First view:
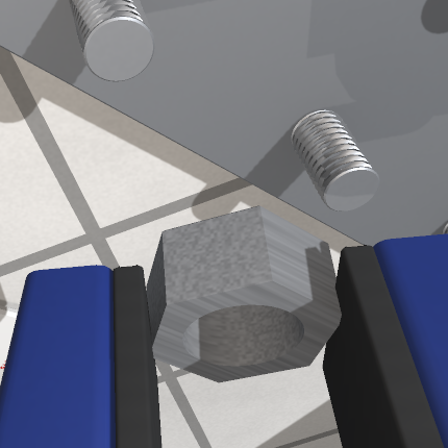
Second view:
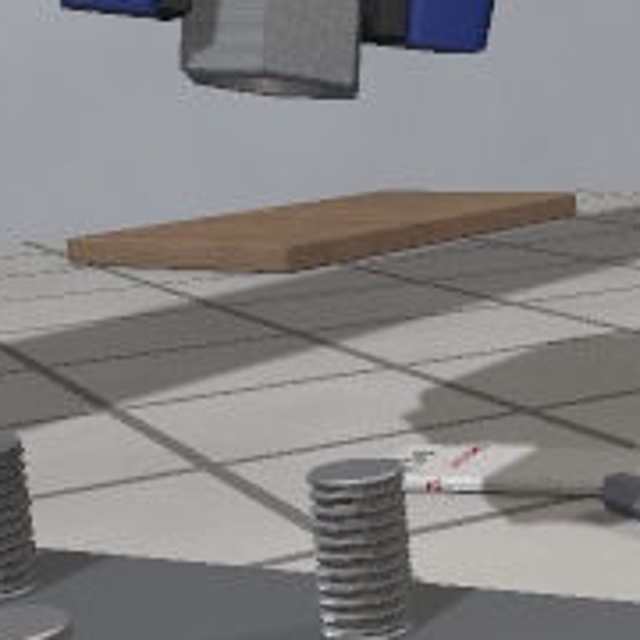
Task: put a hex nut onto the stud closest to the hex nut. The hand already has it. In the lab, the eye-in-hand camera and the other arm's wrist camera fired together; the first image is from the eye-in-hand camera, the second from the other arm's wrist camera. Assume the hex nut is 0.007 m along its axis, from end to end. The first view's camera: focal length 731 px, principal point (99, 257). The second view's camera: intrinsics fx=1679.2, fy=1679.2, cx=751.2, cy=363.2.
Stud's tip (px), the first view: (119, 51)
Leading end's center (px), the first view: (233, 263)
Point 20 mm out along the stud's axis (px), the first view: (158, 167)
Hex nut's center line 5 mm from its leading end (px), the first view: (240, 316)
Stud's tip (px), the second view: (355, 469)
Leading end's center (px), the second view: (271, 86)
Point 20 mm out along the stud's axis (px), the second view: (334, 224)
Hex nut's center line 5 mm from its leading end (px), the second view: (275, 22)
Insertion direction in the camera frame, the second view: [0.04, 0.98, 0.19]
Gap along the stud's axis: 31 mm
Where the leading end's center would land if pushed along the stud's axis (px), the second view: (305, 469)
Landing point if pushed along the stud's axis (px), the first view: (154, 61)

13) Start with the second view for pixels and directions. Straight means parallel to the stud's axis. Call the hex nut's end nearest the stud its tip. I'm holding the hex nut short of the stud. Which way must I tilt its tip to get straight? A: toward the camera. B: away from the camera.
B

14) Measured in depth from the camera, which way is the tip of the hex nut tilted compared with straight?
Toward the camera

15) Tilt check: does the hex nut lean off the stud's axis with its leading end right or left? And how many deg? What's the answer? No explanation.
9° left

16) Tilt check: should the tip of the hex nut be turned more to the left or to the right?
right

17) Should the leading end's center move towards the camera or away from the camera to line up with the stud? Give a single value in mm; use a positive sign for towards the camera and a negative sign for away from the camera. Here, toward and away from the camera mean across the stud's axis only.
+1

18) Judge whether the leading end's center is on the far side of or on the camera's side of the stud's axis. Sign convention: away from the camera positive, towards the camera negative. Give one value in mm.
+1

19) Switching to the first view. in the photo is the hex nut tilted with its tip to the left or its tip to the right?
right
